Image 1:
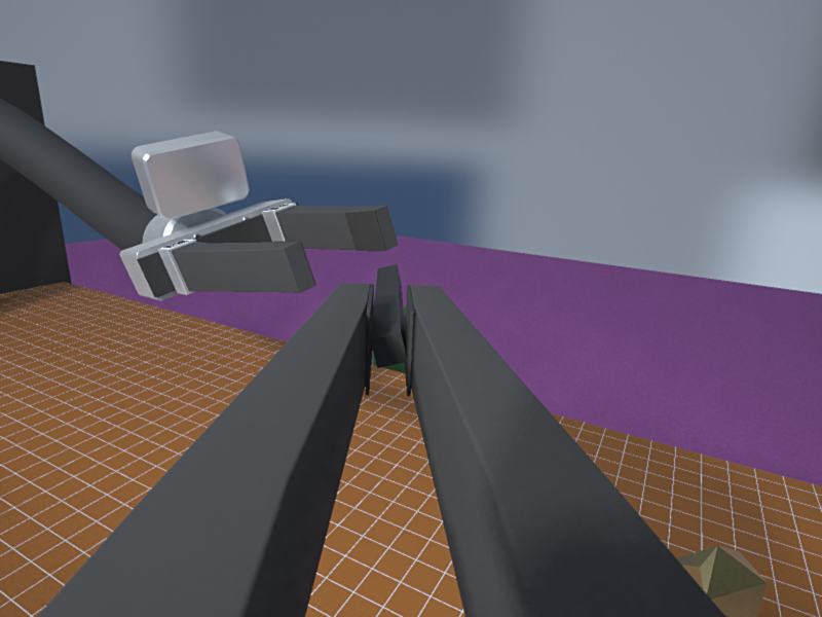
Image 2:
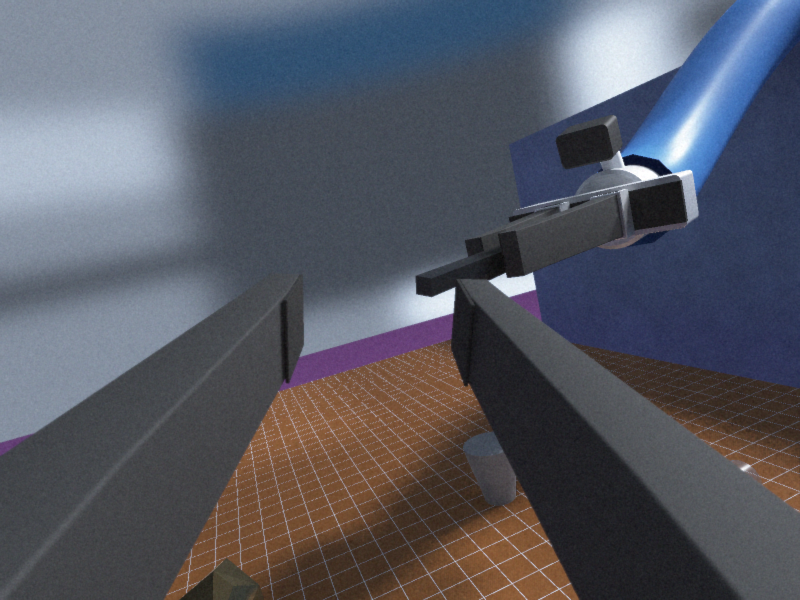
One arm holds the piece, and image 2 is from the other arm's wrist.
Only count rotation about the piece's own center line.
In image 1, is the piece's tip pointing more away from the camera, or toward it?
Away
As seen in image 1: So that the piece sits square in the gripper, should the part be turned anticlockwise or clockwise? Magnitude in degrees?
15° clockwise
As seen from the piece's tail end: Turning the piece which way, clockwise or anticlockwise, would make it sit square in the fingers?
Clockwise
